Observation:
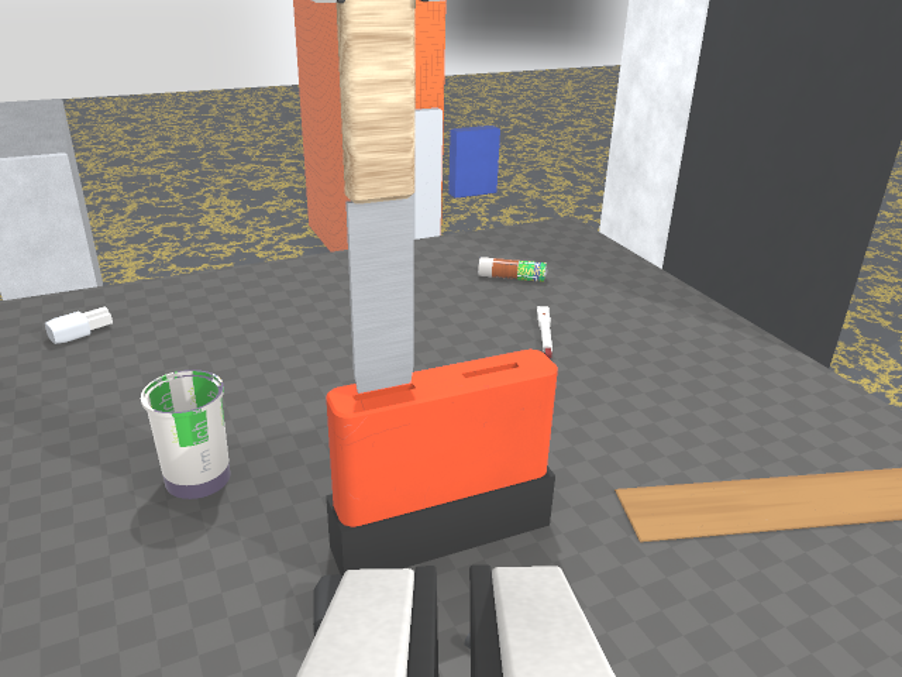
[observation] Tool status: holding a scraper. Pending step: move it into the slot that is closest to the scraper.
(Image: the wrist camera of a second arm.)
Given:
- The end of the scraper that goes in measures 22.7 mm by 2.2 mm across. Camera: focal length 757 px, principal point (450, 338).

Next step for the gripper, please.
It's lined up and straight, so guide it straight in.
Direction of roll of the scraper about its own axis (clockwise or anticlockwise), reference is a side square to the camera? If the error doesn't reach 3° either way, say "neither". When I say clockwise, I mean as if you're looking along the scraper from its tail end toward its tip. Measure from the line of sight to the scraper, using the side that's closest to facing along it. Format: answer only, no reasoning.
Anticlockwise
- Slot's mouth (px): (384, 392)
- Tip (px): (384, 387)
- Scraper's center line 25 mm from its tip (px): (383, 329)
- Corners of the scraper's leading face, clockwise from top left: (357, 391), (409, 381), (410, 382), (358, 393)
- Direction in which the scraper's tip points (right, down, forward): [-0.03, 0.87, 0.49]
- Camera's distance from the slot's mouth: 28.8 cm
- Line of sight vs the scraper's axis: 57.0°
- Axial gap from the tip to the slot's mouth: 0.0021 m
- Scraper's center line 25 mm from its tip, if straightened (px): (383, 329)
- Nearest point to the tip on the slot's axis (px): (384, 387)
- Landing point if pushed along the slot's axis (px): (384, 392)
